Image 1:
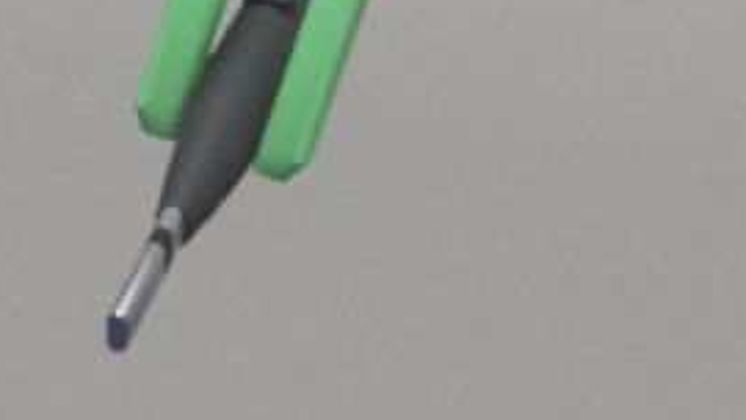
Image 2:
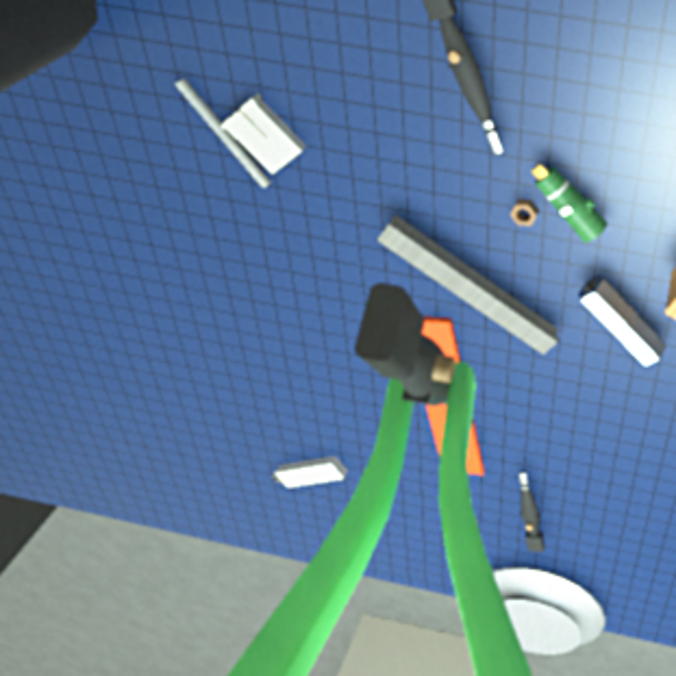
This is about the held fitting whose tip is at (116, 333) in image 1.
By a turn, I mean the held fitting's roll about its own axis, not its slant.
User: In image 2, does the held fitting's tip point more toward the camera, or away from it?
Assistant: away

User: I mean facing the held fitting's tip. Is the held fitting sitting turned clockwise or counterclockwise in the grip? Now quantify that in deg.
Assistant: 10° counterclockwise

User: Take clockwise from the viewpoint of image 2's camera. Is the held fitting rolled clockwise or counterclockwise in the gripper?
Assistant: clockwise

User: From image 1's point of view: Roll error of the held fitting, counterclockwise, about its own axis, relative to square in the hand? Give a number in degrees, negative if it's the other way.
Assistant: 10
